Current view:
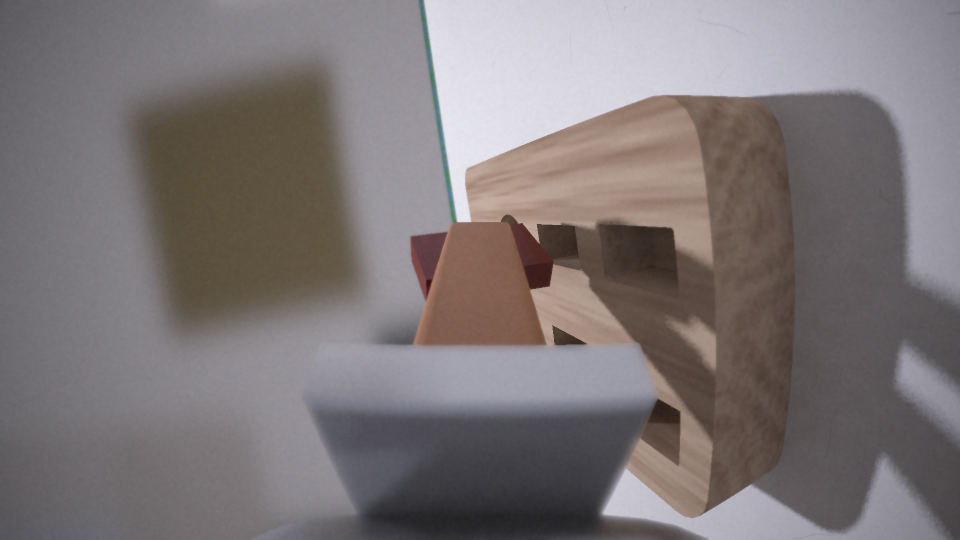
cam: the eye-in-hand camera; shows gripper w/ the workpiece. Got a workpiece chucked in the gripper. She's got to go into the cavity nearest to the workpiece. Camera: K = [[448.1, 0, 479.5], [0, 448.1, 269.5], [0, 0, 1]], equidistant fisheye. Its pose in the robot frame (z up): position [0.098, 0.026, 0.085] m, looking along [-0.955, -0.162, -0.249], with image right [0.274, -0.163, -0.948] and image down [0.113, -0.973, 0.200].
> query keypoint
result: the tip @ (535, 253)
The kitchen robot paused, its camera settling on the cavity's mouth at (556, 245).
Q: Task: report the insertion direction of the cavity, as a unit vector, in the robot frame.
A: [0.00, 0.00, -1.00]
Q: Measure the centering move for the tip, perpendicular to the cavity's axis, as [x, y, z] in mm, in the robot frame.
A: [-4.5, 0.3, 0.0]
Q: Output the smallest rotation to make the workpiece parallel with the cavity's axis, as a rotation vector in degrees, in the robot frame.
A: [4, -1, 0]
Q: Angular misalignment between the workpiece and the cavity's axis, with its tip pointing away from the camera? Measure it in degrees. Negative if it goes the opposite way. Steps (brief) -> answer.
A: If it were straight, the workpiece would be seen about 68° from end-on
It's seen about 67° from end-on
Its rear end leans 68 - 67 = 1° towards the camera, so its tip points away from the camera
Answer: +1
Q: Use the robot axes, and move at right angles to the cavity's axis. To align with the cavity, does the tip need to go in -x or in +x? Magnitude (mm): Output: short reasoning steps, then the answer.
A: Move down in the image ≈ -1.0 mm, along [0.15, -0.99, 0.00]
Move away from the camera ≈ 4.4 mm, along [-0.99, -0.15, 0.00]
x: -1.0 × 0.15 + 4.4 × -0.99 = -4.5 mm
Answer: -x, 4.5 mm
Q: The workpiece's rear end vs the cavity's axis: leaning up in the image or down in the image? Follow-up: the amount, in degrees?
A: up, 4°
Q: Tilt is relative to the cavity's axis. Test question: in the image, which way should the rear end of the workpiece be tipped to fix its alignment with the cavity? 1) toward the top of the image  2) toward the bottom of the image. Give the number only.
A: 2
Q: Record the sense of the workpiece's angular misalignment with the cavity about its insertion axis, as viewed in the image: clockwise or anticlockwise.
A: clockwise
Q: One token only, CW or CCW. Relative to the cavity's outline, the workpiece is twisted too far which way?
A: CW
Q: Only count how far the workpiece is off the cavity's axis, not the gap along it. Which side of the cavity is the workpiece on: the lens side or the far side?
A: the lens side
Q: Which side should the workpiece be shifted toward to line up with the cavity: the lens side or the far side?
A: the far side
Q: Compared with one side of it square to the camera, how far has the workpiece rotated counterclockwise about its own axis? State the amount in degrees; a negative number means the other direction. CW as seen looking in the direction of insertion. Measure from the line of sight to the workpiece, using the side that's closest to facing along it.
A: -34
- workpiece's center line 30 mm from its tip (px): (434, 267)
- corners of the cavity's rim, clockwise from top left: (536, 224), (574, 225), (580, 270), (542, 261)
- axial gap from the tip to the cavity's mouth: 9.3 mm
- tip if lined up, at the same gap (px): (529, 251)
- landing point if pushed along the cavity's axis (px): (563, 247)
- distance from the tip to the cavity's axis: 4.5 mm
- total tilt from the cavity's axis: 4°
